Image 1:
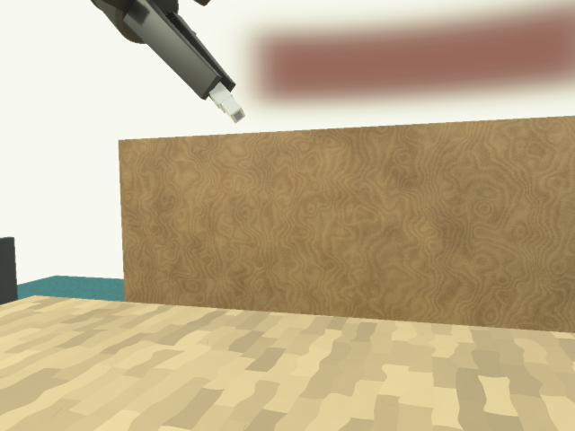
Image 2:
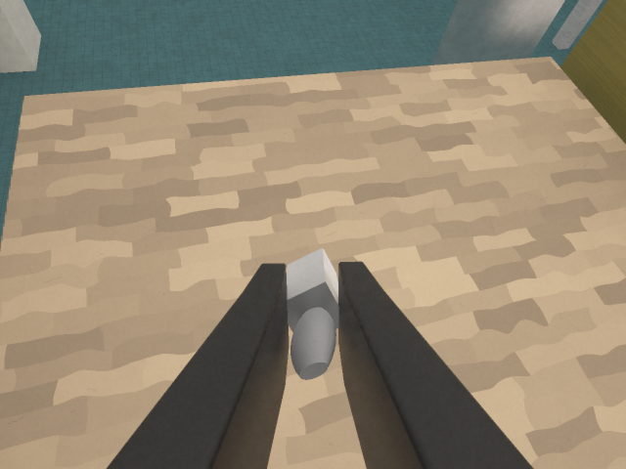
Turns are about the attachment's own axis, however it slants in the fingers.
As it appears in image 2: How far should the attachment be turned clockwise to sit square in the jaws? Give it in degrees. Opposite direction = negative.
26
